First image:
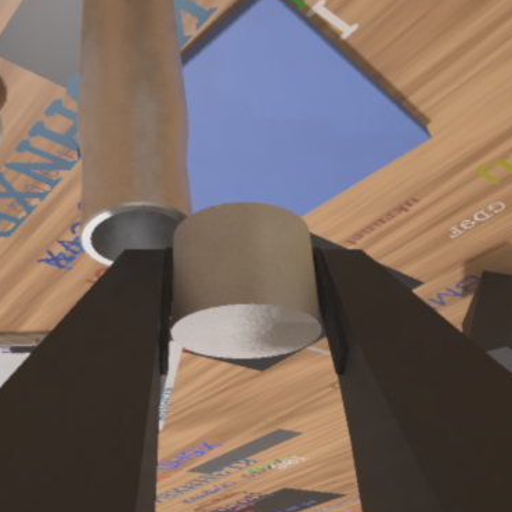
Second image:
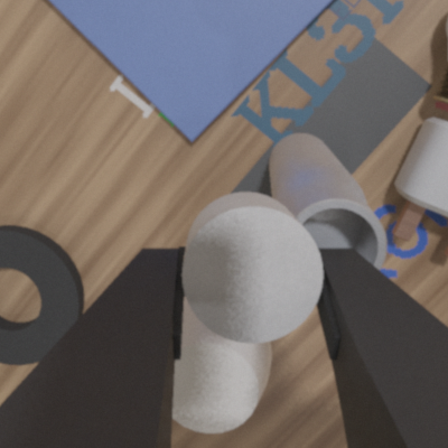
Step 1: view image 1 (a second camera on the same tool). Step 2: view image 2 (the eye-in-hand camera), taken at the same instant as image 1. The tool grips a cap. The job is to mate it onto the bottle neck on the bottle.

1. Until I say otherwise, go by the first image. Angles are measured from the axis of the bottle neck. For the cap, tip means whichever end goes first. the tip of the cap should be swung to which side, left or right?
left
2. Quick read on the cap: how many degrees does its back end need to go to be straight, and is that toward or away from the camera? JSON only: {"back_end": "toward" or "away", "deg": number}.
{"back_end": "toward", "deg": 5.1}
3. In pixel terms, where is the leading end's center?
[241, 237]
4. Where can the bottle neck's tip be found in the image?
[138, 239]
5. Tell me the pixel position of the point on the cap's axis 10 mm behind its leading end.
[243, 285]
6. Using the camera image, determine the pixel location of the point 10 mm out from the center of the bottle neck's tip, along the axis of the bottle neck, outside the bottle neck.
[139, 284]
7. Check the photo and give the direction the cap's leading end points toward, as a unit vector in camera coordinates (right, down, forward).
[0.00, -0.81, 0.58]
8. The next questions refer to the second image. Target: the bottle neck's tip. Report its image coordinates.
[335, 248]
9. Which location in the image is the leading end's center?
[245, 250]
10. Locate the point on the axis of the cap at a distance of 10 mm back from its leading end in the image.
[248, 262]
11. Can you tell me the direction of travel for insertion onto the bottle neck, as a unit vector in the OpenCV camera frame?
[0.10, -0.21, 0.97]
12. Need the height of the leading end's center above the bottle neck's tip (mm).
1.8
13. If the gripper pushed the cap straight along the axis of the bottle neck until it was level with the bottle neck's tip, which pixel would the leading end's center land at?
[245, 247]
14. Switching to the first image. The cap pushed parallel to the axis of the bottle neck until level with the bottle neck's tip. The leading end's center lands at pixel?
[239, 229]
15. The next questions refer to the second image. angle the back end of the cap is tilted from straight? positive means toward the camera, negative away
+4.2°
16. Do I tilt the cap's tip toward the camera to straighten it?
Yes.
